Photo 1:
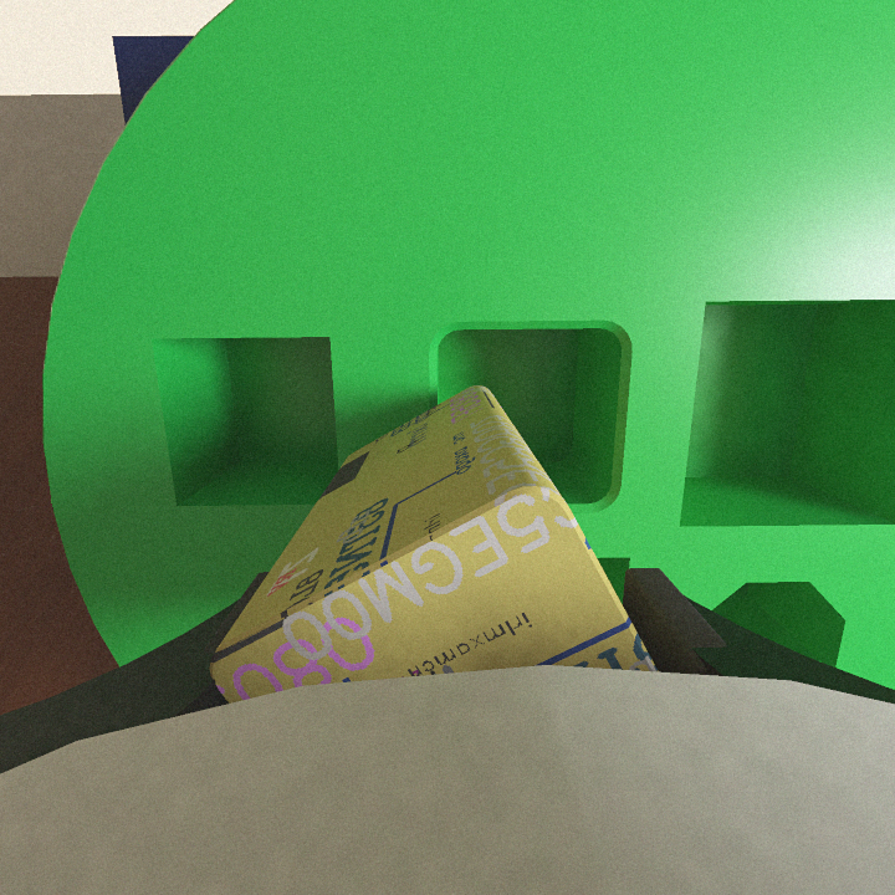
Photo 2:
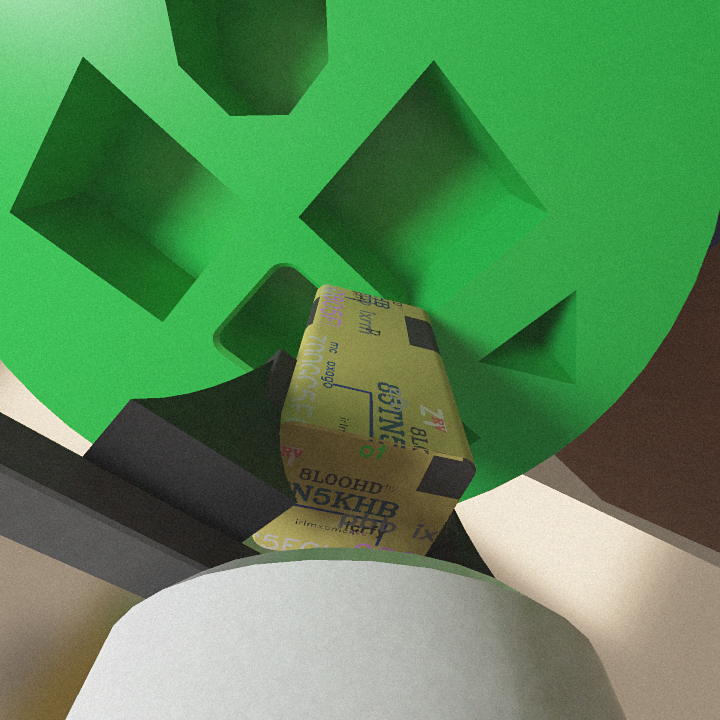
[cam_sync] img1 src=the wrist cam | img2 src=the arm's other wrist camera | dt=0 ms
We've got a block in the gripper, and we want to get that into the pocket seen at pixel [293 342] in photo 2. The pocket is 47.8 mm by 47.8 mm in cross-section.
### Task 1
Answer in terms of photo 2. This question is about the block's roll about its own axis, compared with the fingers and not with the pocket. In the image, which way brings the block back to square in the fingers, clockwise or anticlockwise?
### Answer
clockwise
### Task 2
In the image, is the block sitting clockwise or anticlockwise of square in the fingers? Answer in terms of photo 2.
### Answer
anticlockwise
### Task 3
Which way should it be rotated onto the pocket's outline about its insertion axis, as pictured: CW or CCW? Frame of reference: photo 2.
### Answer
CW
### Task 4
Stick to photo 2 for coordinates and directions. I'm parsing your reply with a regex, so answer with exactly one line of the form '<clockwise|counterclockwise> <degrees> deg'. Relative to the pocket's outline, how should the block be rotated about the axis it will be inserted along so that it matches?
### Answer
clockwise 29.2 deg
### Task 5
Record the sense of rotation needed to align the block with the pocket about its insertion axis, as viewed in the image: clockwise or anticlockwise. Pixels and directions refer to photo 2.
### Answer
clockwise
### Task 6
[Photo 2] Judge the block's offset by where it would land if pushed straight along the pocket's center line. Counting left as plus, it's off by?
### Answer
-27.3 mm
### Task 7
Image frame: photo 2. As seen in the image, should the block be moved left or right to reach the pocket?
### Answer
Left
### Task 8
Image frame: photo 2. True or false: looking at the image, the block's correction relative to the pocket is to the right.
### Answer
False
